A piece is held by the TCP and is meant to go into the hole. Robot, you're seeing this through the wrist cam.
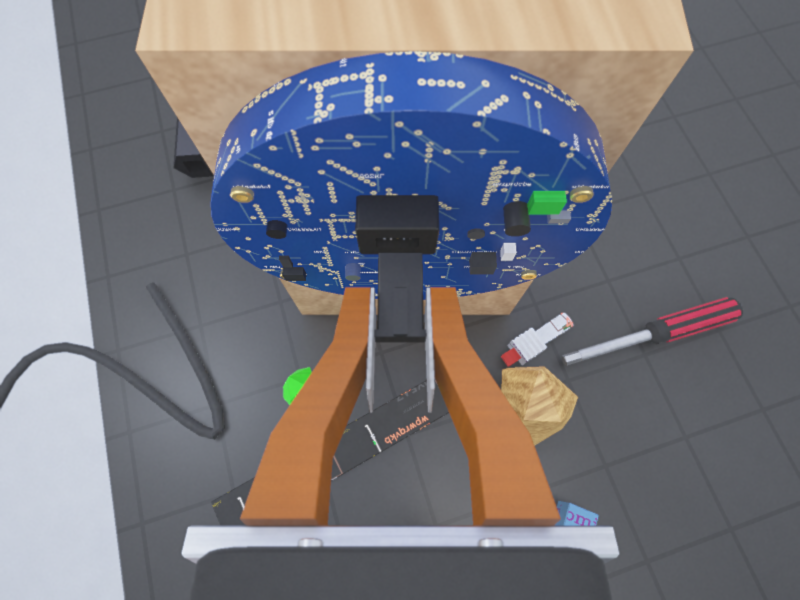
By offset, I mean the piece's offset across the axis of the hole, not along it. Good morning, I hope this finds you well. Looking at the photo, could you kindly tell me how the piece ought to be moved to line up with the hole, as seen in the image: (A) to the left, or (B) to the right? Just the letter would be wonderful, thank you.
A

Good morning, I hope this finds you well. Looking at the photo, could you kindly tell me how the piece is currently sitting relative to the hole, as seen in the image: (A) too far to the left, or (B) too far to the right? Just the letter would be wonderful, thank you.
B

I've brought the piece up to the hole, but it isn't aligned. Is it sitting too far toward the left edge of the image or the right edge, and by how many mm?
The right edge, 1 mm

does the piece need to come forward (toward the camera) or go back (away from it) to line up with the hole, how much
back, 3 mm

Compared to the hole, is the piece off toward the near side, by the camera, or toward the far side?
Toward the near side, 3 mm.
